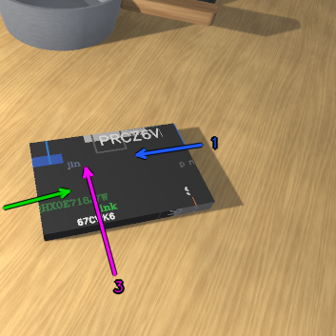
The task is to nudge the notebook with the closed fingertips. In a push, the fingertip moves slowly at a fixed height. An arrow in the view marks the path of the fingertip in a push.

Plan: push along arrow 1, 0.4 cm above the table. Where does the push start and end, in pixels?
From (201, 144) to (137, 154)

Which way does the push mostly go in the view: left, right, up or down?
left

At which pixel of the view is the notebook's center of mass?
(117, 175)

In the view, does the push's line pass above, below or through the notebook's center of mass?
Above it

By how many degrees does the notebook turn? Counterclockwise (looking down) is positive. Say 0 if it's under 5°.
9
